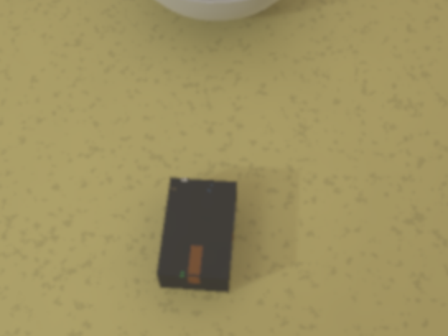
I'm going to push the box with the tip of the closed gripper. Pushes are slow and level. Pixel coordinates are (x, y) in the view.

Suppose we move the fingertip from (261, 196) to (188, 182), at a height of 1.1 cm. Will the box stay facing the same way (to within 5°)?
No.
